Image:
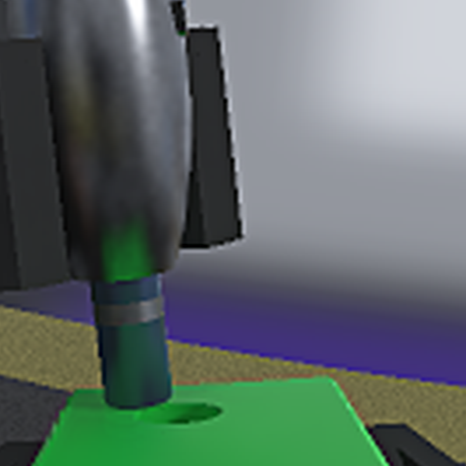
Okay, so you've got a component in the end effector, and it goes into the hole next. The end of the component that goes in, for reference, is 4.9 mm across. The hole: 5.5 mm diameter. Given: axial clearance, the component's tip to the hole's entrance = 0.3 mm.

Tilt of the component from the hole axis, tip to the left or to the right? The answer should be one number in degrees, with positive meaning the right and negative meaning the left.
4
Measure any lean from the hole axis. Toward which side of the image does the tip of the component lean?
Right
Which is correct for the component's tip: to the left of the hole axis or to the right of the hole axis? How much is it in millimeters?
Left, 3 mm
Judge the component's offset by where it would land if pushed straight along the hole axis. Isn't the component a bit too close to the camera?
No
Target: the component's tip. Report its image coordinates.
(138, 399)
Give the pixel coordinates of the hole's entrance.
(178, 412)
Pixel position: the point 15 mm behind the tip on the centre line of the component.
(114, 191)
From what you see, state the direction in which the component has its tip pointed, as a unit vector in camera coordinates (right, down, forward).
[0.12, 0.99, -0.07]
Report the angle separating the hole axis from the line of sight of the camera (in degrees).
76°
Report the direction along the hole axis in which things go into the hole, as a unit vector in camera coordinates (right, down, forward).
[0.05, 0.99, -0.12]
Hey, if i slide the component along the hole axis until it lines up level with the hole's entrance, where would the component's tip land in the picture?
(139, 404)
